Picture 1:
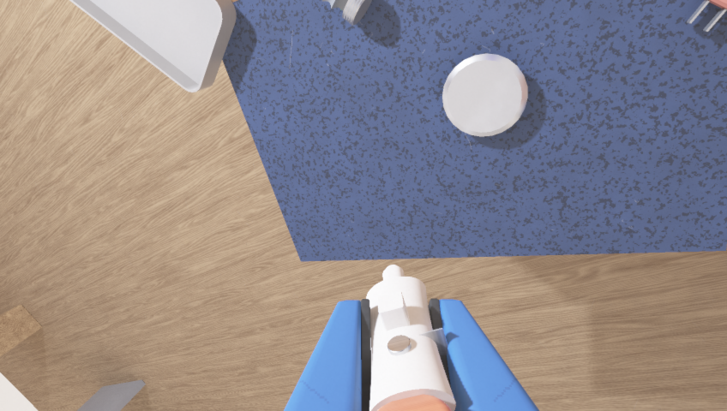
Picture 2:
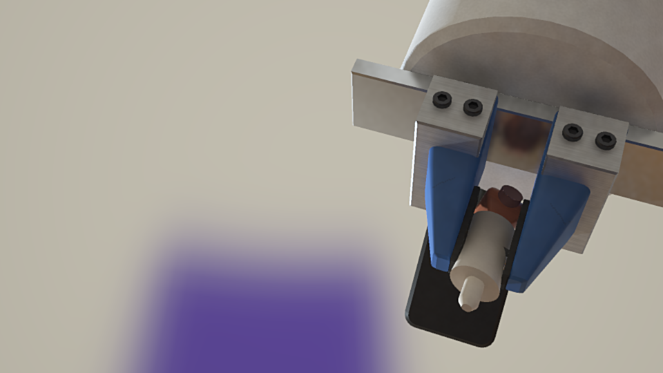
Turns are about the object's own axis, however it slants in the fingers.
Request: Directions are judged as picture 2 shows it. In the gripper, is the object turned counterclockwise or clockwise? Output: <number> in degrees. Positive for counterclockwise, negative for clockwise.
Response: -17
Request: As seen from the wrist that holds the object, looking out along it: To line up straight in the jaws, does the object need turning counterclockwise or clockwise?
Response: clockwise
